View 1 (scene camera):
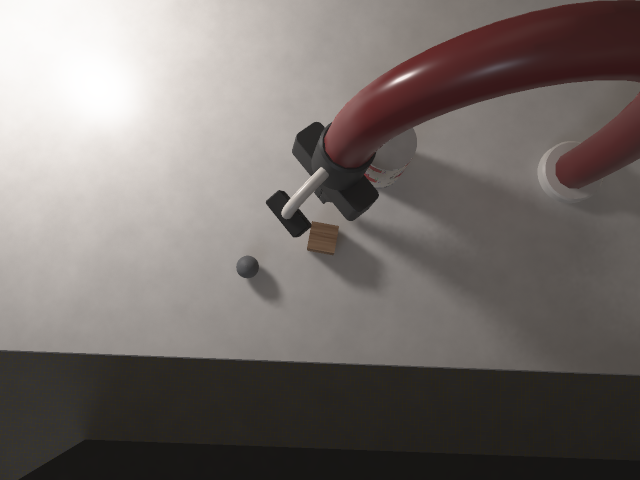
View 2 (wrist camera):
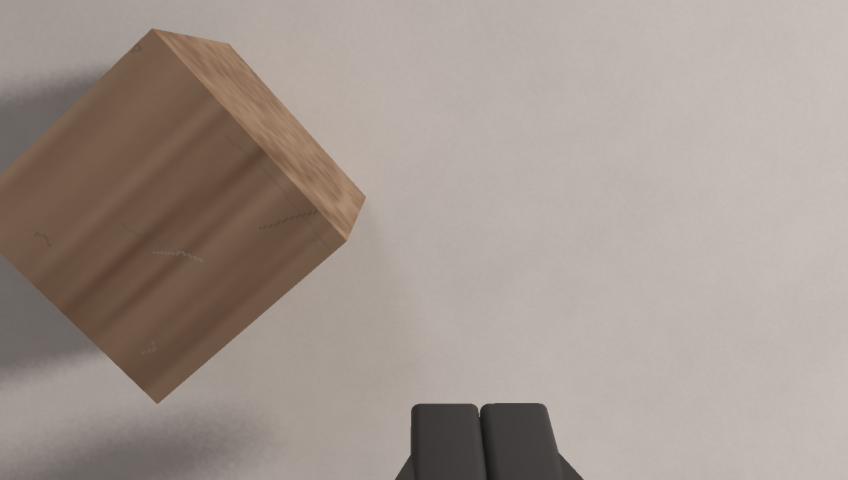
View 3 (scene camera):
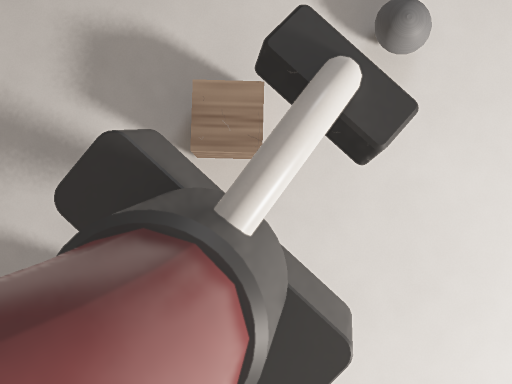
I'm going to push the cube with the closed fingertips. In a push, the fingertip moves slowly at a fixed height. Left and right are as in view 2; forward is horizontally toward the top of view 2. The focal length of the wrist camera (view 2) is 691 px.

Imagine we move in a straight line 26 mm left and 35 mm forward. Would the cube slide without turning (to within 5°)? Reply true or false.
false

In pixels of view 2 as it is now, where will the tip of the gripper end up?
(309, 218)

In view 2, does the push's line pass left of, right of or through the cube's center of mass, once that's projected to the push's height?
Right of it
